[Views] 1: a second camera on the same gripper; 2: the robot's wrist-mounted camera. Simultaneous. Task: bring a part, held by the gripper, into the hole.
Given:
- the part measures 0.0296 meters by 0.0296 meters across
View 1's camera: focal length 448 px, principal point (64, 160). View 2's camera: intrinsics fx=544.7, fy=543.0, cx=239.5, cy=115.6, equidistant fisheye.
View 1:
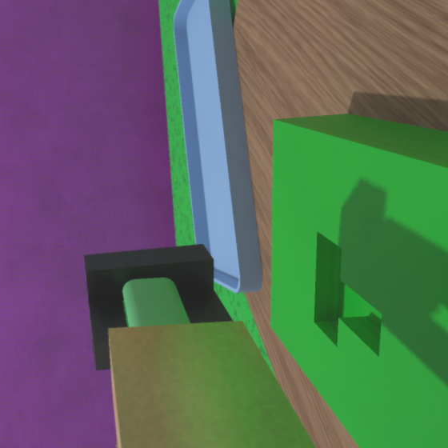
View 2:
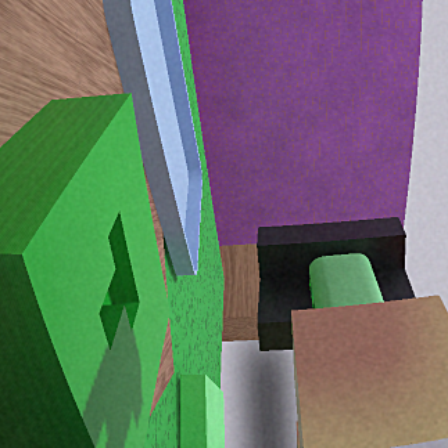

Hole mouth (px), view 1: (344, 303)
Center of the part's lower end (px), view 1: (219, 310)
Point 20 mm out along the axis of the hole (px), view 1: (276, 307)
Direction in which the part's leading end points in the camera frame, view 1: [1.00, -0.10, -0.01]
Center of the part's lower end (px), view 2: (260, 302)
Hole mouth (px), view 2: (118, 292)
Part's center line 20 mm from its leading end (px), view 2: (337, 297)
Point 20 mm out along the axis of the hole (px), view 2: (190, 291)
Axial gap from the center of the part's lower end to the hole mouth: 39 mm
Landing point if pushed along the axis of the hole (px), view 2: (117, 306)
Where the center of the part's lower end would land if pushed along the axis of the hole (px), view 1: (351, 303)

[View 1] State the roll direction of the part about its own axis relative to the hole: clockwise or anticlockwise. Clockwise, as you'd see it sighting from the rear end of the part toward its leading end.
Clockwise

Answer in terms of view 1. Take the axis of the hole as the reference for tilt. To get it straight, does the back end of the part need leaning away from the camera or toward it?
Away from the camera

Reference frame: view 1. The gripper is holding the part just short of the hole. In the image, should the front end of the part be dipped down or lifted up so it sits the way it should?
down

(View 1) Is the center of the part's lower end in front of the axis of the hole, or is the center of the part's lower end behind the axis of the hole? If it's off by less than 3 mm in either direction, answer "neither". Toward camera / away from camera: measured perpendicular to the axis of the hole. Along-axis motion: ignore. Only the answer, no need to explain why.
In front

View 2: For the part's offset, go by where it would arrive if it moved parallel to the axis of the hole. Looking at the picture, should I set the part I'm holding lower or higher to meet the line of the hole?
higher

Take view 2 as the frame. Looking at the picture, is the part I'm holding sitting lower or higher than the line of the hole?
lower
